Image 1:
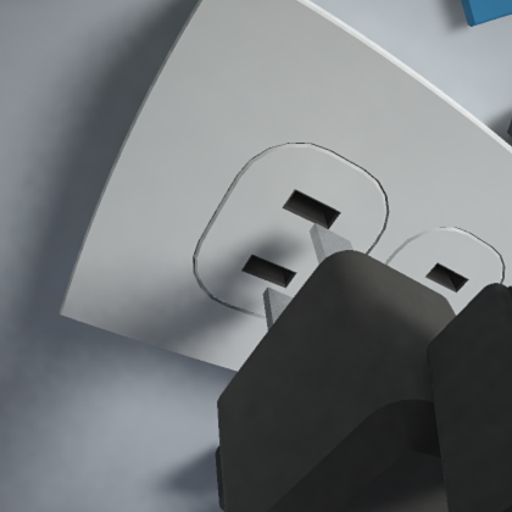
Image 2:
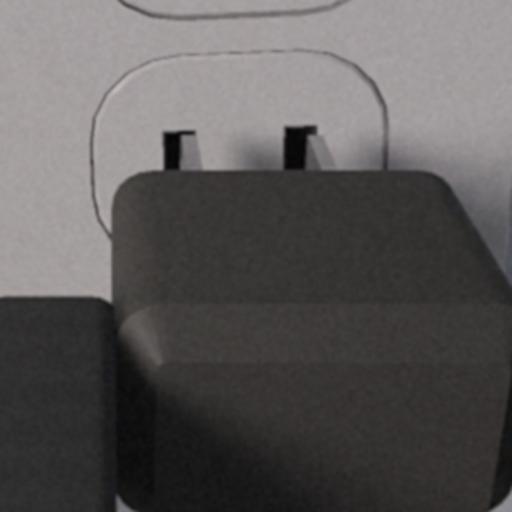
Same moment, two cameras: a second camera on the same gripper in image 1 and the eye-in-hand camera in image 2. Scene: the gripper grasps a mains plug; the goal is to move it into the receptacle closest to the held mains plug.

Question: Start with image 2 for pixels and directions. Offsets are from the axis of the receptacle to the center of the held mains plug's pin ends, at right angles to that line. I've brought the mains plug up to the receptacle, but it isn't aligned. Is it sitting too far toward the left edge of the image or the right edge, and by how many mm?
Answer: The right edge, 1.1 mm
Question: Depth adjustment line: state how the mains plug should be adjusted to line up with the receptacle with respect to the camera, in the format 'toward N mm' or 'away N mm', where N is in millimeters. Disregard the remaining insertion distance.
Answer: away 2.1 mm
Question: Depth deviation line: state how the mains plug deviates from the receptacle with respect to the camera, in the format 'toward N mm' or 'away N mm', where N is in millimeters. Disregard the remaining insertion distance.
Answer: toward 2.1 mm
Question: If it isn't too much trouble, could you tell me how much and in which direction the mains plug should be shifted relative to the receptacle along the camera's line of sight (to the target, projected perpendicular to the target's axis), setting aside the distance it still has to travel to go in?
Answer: 2.1 mm away from the camera
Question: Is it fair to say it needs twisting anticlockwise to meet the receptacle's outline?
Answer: Yes
